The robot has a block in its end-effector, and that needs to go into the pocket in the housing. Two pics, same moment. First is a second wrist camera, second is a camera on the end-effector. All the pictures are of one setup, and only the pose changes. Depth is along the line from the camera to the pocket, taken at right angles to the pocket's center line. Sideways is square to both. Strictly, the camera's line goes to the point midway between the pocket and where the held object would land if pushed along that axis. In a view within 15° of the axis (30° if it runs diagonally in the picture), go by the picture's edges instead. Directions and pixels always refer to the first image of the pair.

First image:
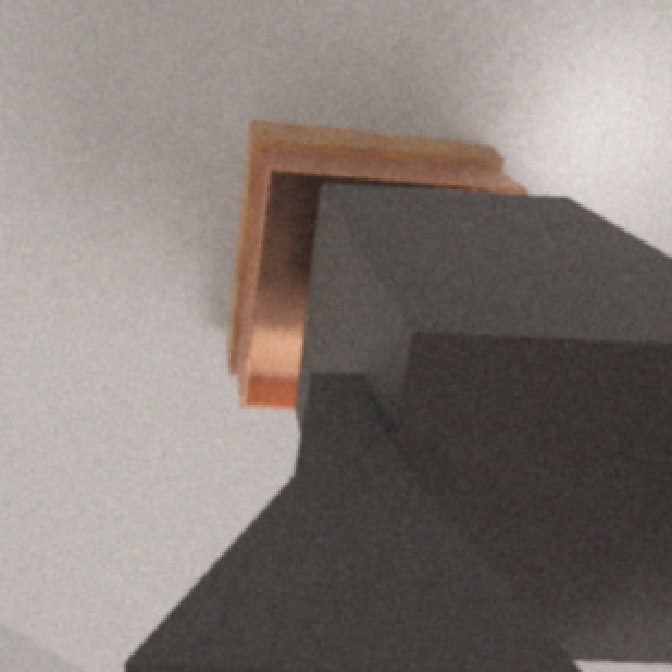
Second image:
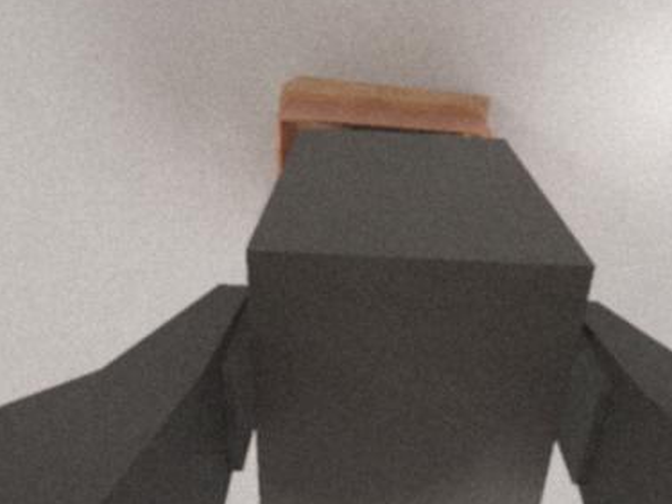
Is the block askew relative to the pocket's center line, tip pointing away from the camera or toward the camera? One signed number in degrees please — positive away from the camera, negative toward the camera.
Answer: 0
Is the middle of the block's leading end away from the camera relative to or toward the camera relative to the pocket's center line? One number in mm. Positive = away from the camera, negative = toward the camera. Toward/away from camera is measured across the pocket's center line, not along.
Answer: -3
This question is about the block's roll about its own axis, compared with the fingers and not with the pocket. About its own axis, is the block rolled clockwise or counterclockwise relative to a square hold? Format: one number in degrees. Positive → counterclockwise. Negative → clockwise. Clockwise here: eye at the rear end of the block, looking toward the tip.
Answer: 0
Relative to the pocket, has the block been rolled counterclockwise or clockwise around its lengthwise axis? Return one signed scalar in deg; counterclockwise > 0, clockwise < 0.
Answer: 2
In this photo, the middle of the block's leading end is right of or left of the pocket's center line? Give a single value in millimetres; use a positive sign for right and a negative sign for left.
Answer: 8

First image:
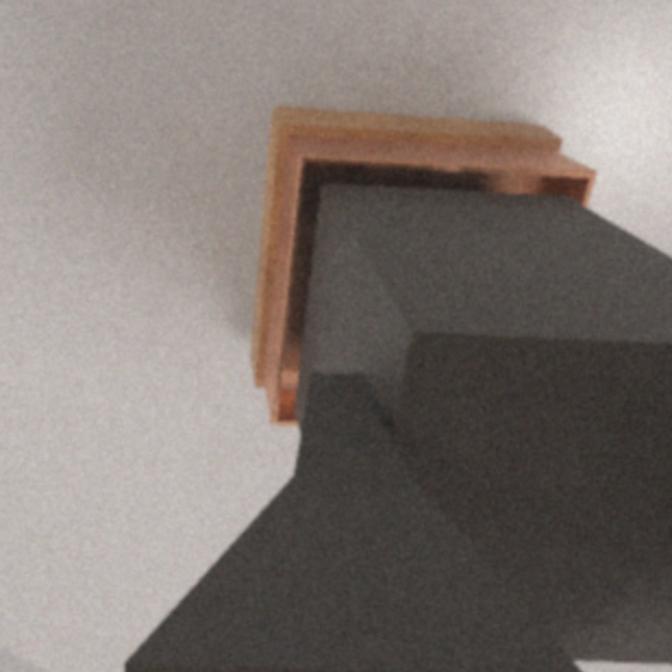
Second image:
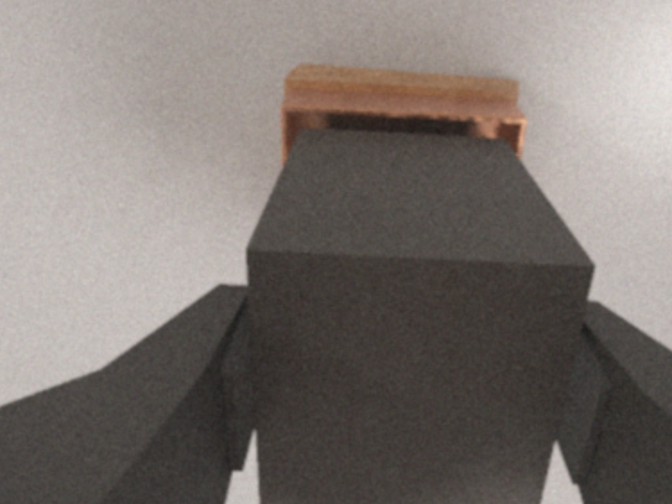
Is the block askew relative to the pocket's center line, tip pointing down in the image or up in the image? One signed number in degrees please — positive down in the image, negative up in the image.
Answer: 0
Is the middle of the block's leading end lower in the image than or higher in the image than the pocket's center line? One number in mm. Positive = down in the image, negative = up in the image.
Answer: 0
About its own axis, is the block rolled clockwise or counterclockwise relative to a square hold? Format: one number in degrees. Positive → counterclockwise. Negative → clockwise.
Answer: 0
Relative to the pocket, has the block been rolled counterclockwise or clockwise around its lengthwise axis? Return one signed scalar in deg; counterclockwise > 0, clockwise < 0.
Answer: 0
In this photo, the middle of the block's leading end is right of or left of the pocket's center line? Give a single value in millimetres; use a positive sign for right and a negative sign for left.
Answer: 0

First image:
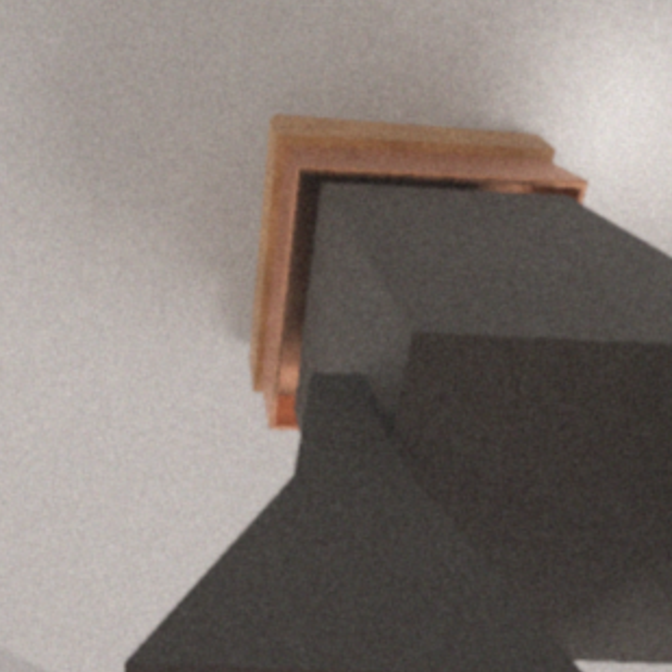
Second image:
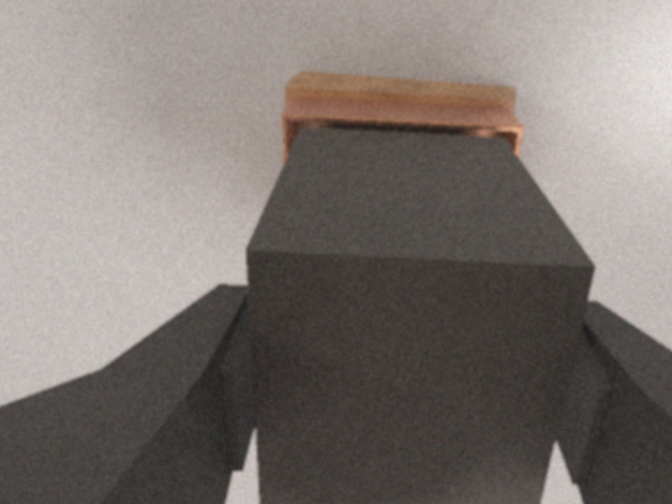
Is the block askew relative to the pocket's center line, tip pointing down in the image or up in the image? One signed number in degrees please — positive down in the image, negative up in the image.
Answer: 0
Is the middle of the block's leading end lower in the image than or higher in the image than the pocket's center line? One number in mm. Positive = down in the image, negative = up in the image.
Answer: -3
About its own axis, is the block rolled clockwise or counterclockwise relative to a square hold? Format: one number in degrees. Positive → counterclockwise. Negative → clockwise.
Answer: 0
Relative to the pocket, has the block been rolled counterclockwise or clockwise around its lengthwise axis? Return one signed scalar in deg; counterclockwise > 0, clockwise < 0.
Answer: 0
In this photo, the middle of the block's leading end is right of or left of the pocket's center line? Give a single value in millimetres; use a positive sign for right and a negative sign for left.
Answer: 0

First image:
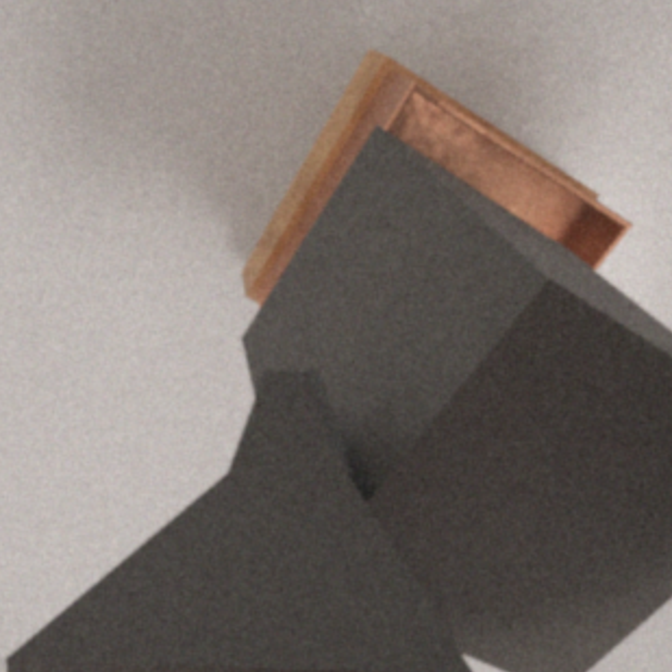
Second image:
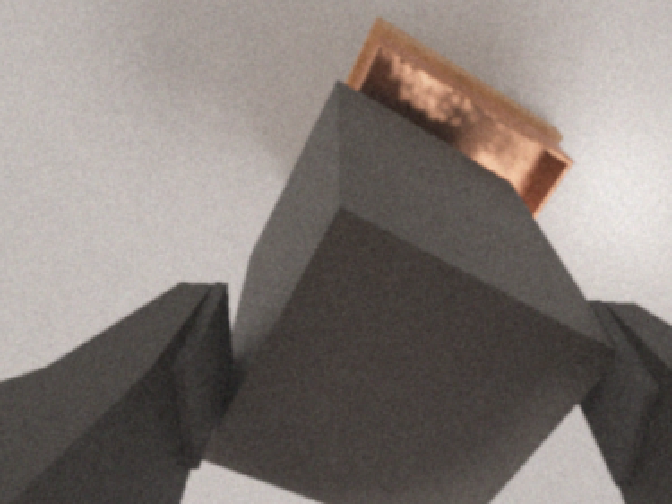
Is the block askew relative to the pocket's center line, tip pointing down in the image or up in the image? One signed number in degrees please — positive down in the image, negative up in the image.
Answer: -3
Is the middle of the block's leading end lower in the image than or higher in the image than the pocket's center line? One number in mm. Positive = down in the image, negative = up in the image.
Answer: -1
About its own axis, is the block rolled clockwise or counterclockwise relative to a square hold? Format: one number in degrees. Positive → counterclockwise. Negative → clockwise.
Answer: -27
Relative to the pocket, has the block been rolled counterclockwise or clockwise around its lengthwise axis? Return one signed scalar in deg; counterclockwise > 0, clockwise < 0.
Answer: -1
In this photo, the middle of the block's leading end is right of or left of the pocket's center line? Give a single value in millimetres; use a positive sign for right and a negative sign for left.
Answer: -12

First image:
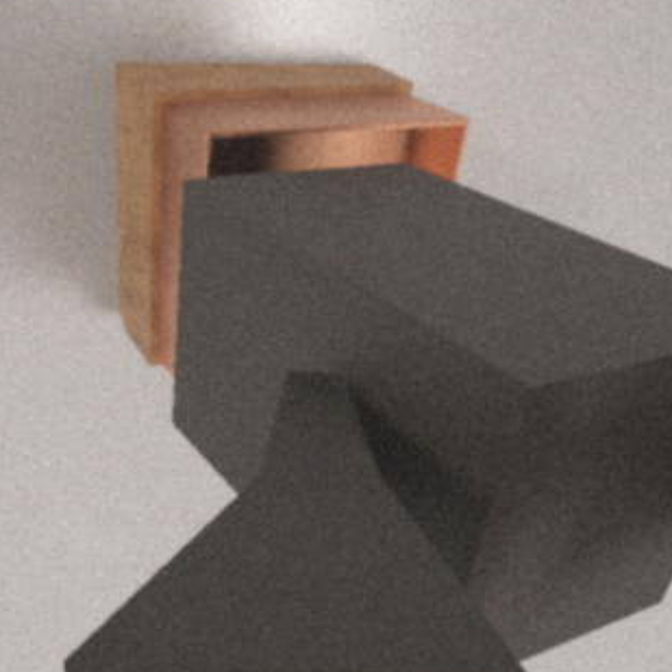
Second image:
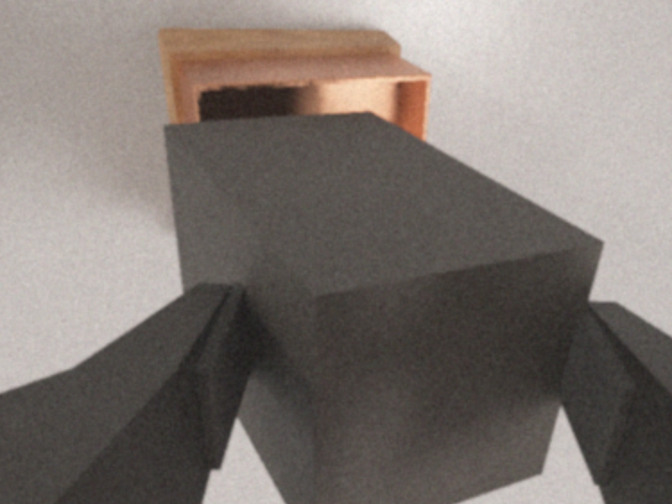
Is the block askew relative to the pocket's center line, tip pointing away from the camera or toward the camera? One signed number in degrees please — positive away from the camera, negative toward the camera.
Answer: -5
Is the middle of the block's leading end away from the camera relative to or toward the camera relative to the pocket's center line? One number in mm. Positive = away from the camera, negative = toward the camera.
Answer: -11
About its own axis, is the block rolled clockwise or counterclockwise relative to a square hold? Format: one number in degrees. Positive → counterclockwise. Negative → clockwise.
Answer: -1
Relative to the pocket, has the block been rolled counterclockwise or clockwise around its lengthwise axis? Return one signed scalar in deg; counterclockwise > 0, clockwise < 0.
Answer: -1
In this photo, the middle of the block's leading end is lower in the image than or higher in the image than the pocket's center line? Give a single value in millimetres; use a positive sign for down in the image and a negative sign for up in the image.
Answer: 10
